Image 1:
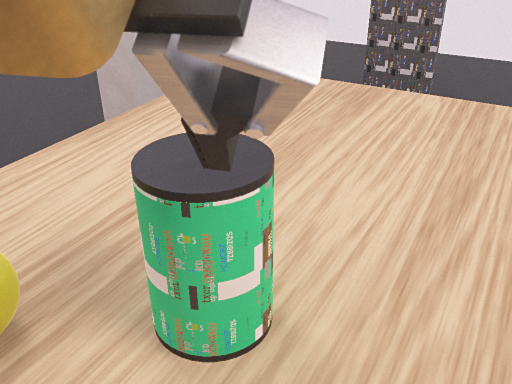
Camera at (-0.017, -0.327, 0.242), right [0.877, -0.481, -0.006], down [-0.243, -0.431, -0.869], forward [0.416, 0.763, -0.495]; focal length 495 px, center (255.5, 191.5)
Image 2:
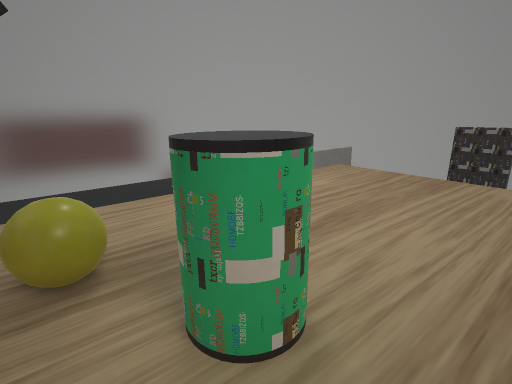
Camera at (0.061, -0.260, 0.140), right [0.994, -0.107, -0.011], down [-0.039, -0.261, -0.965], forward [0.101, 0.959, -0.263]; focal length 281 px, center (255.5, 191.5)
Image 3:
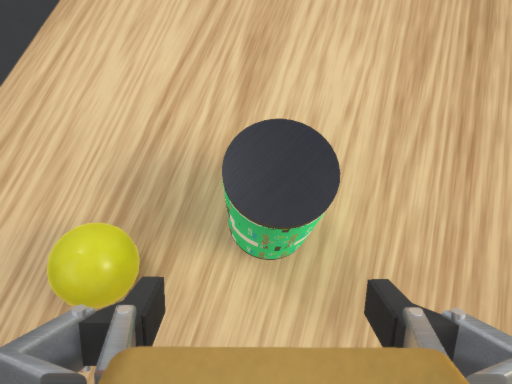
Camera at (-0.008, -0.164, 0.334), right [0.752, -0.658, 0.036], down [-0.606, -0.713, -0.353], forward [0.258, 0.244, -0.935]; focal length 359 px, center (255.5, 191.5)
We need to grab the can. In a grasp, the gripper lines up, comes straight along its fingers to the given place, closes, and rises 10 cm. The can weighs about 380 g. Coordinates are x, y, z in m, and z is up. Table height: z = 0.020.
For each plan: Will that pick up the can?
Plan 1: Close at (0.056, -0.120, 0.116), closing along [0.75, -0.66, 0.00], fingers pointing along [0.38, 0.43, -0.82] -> Yes.
